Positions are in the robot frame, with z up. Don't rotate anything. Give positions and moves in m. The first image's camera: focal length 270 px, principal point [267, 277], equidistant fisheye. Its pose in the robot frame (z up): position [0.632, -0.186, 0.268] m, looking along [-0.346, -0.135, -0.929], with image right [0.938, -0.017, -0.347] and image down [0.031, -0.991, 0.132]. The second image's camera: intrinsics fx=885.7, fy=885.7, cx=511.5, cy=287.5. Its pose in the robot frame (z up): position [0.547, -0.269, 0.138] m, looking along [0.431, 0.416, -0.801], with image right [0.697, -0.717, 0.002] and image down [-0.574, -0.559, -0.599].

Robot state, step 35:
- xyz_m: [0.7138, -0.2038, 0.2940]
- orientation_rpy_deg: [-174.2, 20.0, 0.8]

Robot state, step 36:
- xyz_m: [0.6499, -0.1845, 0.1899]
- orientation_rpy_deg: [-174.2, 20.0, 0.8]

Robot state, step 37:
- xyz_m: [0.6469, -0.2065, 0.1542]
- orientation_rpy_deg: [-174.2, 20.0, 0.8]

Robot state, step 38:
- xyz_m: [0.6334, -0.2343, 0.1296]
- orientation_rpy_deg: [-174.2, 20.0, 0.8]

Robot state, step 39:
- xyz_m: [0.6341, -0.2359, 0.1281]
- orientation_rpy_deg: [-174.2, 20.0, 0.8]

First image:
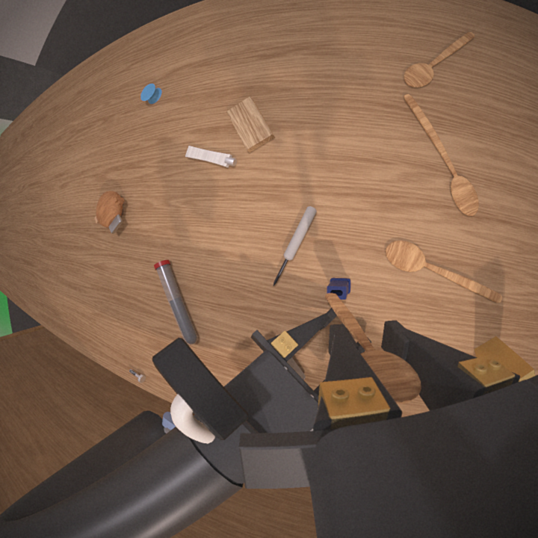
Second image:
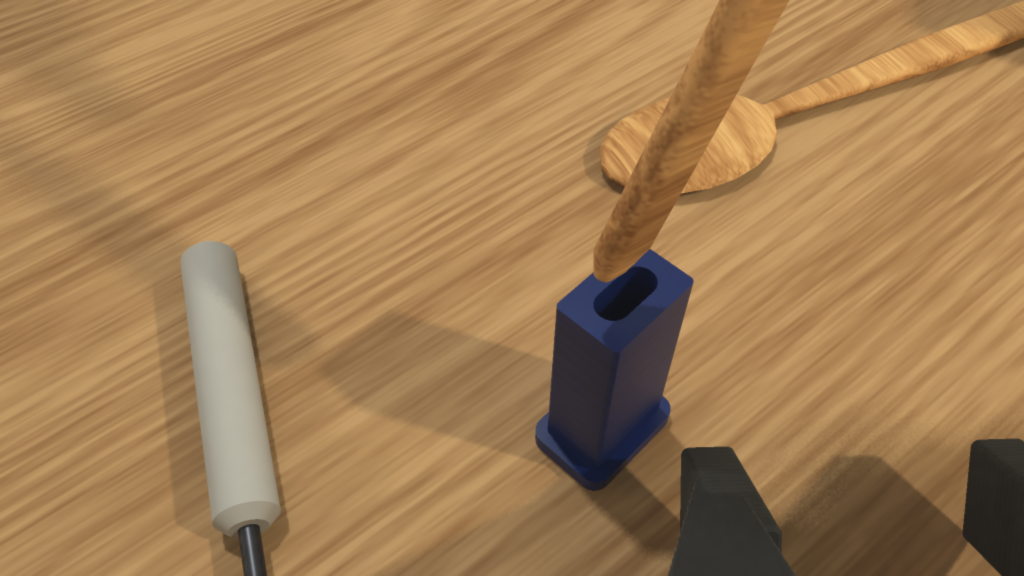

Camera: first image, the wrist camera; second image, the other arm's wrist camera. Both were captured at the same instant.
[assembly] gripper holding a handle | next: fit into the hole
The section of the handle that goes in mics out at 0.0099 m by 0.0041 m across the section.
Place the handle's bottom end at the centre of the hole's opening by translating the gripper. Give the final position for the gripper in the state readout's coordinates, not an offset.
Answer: [0.6388, -0.2358, 0.1187]
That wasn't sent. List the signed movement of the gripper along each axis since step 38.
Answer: [0.0007, -0.0016, -0.0015]
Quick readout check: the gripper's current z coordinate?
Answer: 0.1281
